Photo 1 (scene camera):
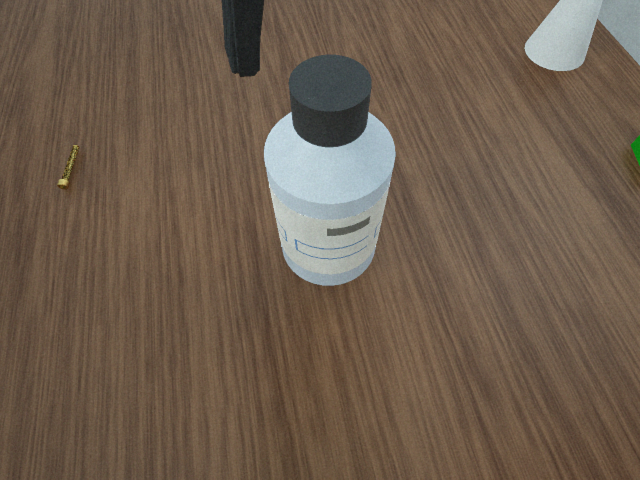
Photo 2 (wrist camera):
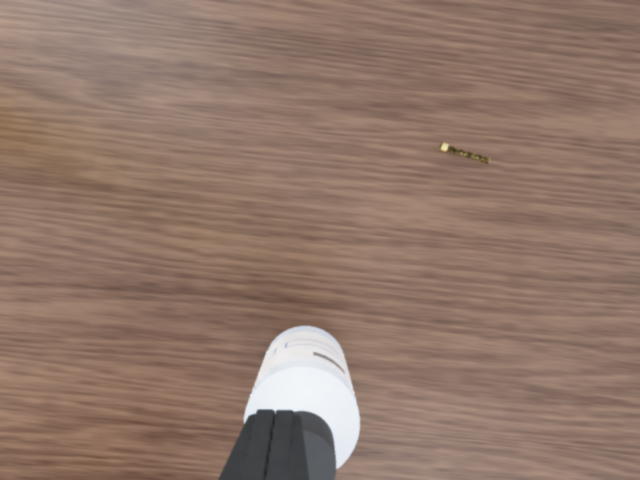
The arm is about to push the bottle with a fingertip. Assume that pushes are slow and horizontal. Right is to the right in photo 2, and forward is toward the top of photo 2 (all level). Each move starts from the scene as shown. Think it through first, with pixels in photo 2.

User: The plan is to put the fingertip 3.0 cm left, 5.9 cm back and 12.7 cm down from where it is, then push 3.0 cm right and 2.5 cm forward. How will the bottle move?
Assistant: Center of mass: [303, 396]
Path: [246, 416] to [293, 378]
The push is 0.5 cm up, and the edge of the base is 2.7 cm past the center of mass.
Tipping takes table friction over about 5.4, and most tables have less.
Answer: It slides along, and stays upright.

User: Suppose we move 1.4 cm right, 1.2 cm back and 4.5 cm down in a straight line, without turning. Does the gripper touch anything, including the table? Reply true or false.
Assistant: Path of the gripper's tip: [275, 419] to [316, 397]
Height above the table: 13.3 cm to 8.8 cm
After 3.7 cm, a finger hits the bottle at [303, 431].
Answer: true

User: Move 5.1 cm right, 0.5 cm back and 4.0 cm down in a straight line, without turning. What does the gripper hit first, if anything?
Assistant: Path of the gripper's tip: [275, 419] to [402, 384]
Height above the table: 13.3 cm to 9.3 cm
Nothing is in the way.
Answer: Nothing
